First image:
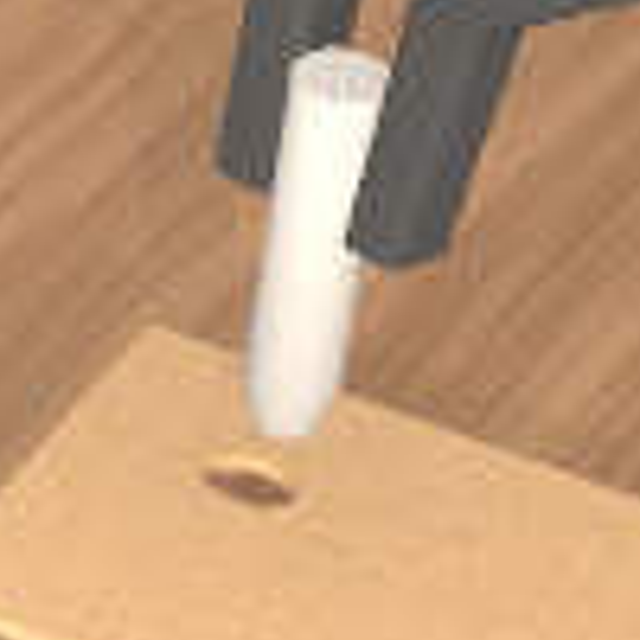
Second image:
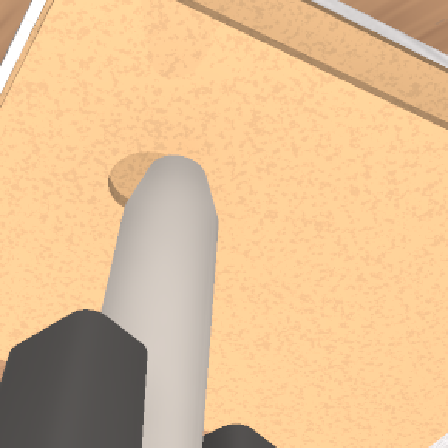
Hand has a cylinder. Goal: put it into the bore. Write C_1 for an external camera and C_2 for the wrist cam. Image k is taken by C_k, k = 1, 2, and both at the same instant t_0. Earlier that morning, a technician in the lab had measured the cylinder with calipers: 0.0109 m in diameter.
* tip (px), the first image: [284, 420]
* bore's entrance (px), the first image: [249, 480]
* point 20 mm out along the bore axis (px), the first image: [290, 327]
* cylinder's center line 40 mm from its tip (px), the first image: [336, 117]
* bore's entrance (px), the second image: [149, 184]
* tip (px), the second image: [177, 176]
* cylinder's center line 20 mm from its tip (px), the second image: [154, 330]
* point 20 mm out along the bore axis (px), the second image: [140, 316]
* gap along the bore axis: 4.9 mm
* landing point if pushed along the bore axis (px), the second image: [177, 150]
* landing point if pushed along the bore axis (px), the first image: [274, 456]
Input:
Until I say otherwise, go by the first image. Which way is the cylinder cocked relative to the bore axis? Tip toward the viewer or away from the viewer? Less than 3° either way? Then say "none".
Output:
away
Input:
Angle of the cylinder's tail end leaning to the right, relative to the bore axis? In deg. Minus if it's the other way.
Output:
-4
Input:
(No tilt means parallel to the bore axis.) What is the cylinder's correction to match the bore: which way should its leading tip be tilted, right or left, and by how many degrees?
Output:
Left, 4 degrees
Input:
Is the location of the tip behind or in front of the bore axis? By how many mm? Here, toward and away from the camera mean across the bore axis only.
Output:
behind, 6.6 mm
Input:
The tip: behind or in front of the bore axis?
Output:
behind
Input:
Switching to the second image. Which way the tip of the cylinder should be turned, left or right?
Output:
It should be turned to the left.
